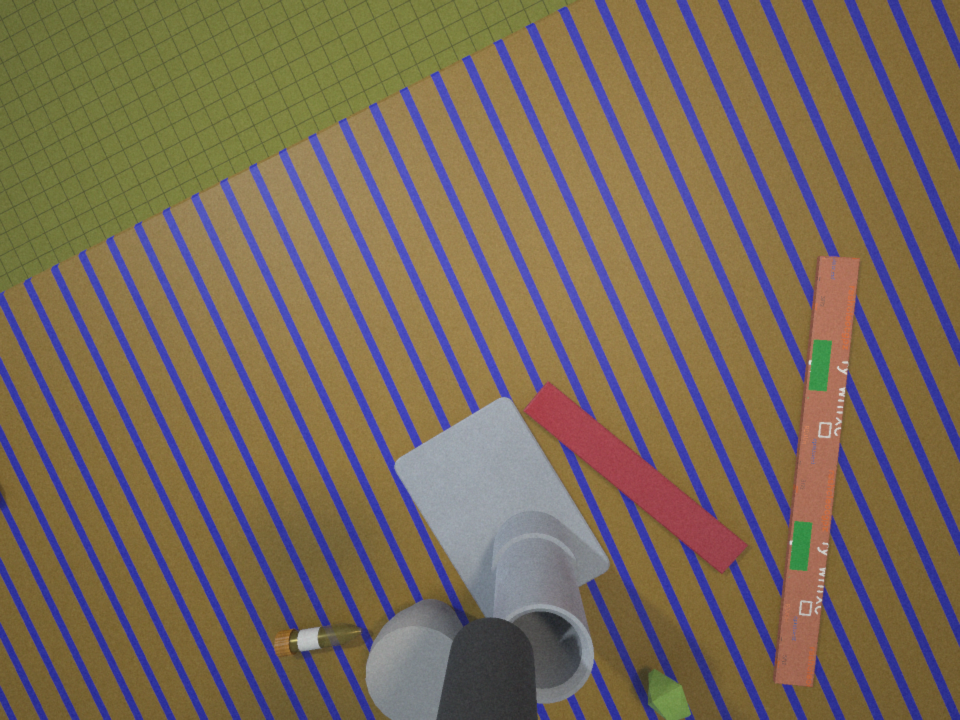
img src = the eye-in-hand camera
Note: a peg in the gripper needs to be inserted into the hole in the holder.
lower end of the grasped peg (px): (491, 658)
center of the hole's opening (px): (541, 654)
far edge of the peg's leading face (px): (492, 699)
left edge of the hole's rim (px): (501, 653)
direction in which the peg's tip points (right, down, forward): [0.06, -0.06, 1.00]
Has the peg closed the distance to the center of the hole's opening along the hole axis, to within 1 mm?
no
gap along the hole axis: 11 mm
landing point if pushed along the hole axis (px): (493, 635)
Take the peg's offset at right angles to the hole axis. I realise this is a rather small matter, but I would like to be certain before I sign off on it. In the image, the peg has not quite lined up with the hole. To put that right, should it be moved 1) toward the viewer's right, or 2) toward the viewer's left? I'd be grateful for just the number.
1
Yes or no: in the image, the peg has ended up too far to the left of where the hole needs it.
Yes
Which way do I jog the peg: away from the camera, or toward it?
away
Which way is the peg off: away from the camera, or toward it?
toward
